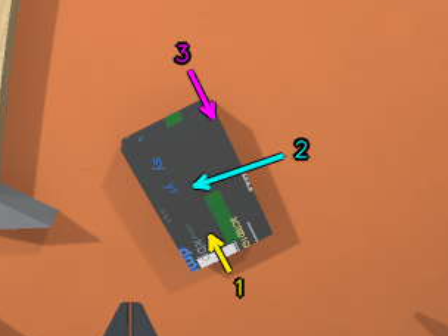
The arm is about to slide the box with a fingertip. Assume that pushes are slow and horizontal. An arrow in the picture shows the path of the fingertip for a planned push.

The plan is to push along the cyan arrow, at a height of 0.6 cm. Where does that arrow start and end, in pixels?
From (282, 156) to (195, 185)

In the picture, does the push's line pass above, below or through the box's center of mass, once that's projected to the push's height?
Through it

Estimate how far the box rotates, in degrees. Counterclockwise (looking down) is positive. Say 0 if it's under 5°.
0
